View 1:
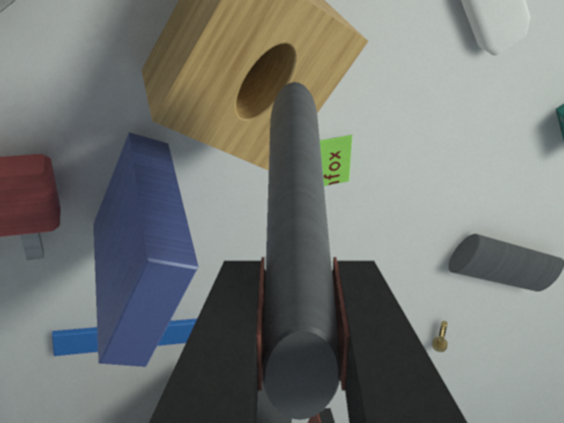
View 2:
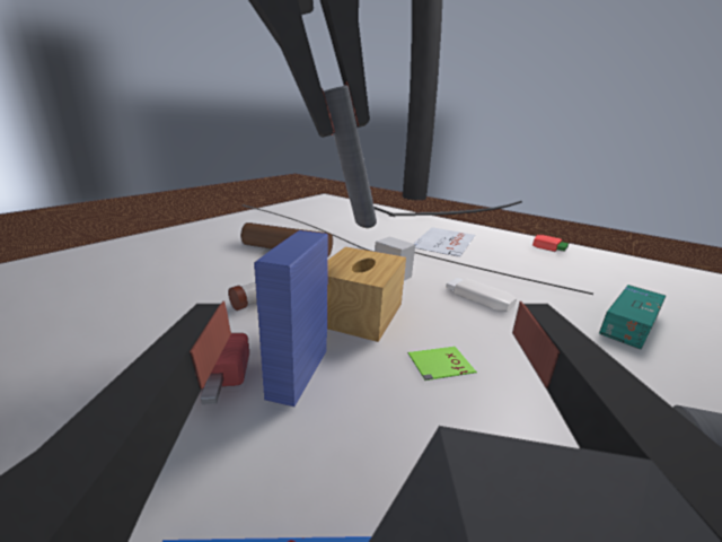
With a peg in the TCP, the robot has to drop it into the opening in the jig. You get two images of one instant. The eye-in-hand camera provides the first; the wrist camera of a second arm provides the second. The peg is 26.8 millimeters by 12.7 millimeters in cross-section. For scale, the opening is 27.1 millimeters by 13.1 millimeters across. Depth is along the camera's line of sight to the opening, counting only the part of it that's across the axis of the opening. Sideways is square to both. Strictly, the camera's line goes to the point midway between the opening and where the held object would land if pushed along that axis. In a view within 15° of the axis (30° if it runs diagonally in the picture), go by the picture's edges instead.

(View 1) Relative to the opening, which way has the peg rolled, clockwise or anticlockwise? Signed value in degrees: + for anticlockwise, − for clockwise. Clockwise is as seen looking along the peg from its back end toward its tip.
35
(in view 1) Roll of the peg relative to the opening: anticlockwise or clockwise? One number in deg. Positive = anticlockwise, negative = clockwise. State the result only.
35
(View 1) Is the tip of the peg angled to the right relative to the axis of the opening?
yes
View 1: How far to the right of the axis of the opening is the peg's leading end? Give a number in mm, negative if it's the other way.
1
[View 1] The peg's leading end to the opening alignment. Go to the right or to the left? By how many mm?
1 mm left
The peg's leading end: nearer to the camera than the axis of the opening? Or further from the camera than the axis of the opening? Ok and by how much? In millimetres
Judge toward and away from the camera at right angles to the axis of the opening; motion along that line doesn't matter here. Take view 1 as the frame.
1 mm nearer
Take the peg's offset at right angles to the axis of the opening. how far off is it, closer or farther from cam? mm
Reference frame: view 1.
closer, 1 mm
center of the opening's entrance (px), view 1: (265, 83)
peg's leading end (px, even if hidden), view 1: (293, 126)
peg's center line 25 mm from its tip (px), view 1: (295, 184)
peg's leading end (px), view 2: (365, 221)
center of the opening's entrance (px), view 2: (363, 264)
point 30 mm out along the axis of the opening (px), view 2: (366, 220)
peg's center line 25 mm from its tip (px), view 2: (356, 182)
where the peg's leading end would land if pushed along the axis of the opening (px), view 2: (363, 264)
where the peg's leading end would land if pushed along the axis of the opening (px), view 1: (265, 80)
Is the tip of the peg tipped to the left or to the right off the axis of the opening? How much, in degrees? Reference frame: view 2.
15° right
